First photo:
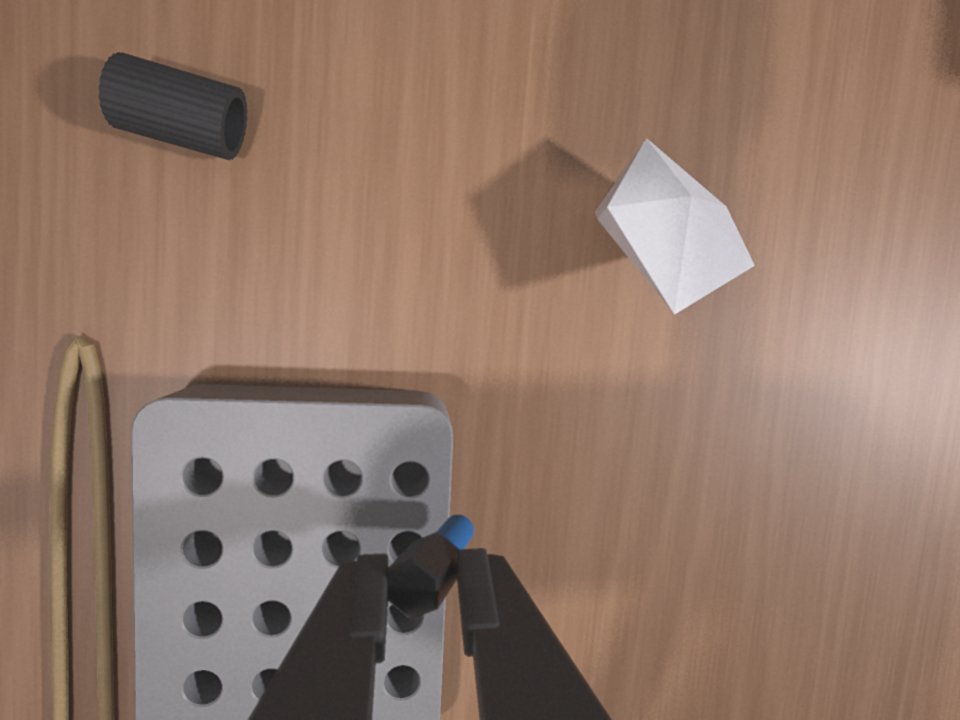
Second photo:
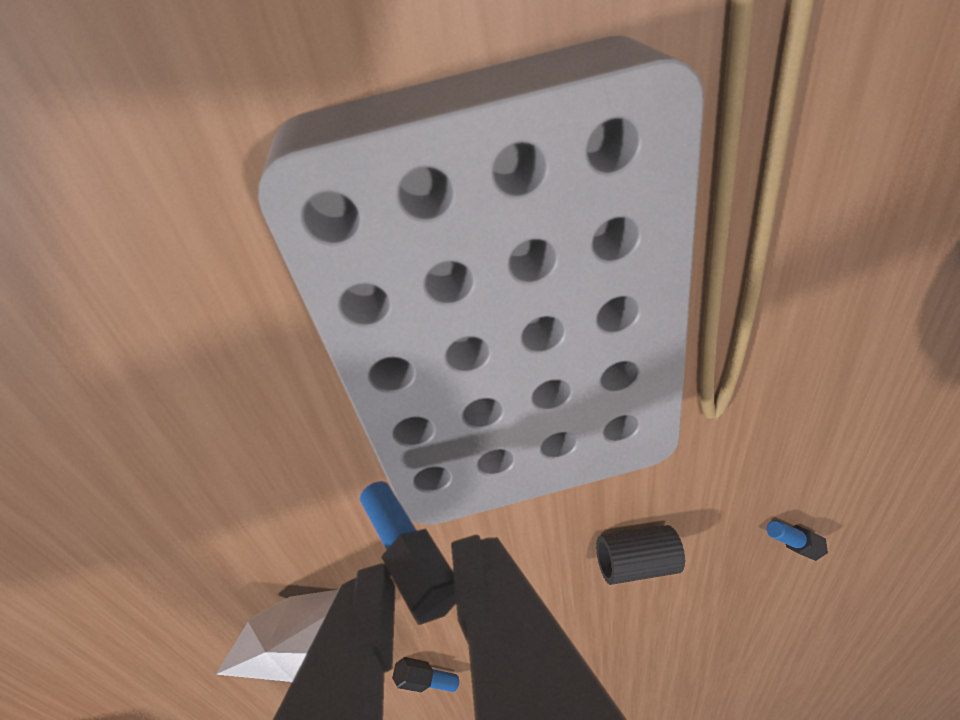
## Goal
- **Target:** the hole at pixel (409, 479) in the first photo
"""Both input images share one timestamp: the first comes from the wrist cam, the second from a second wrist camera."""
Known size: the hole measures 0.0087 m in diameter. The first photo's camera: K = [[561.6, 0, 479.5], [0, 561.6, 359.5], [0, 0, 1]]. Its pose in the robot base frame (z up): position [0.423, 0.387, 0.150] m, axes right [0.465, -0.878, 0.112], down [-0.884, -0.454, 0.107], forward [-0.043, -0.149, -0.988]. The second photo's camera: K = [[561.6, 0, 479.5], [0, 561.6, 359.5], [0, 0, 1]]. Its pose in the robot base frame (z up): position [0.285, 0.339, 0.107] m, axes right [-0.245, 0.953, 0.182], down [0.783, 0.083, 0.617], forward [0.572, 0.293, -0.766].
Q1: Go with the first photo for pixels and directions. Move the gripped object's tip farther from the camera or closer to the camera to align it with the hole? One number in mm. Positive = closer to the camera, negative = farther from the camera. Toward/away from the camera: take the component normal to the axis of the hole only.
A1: 10
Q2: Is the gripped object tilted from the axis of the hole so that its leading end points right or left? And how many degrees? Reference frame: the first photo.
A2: right, 20.5°
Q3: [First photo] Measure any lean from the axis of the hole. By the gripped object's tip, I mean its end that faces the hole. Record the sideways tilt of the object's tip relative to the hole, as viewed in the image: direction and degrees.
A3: Right, 20.5°
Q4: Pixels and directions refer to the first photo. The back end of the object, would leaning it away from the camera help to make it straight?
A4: Yes
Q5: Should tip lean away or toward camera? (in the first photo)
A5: toward
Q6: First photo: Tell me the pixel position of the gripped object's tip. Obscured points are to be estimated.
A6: (459, 528)
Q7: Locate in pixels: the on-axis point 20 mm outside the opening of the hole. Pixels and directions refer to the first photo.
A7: (408, 511)
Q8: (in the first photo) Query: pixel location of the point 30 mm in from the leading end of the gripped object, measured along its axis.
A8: (411, 589)
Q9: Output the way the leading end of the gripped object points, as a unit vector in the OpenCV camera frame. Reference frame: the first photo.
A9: [0.25, -0.07, 0.97]
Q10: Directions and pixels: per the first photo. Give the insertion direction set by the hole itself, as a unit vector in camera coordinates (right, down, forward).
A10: [-0.11, -0.11, 0.99]
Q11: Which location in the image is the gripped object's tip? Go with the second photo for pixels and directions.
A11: (374, 492)
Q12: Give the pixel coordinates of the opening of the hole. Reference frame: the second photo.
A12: (432, 479)
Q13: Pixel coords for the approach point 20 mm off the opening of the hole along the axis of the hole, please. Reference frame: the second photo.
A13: (443, 554)
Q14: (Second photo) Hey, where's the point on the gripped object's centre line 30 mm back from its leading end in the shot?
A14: (438, 603)
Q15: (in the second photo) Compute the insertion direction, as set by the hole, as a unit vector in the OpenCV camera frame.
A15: [-0.18, -0.62, 0.77]
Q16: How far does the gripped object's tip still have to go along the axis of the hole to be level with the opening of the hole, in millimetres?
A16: 7 mm
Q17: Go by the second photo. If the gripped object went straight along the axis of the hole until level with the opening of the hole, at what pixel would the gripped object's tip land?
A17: (372, 468)
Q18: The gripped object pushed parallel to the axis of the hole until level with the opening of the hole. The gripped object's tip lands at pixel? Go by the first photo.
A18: (457, 517)
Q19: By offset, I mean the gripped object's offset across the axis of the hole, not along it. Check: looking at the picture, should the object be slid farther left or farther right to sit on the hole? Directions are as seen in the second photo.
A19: Farther right
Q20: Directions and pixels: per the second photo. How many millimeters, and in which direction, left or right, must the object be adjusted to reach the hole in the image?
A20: 13 mm, right
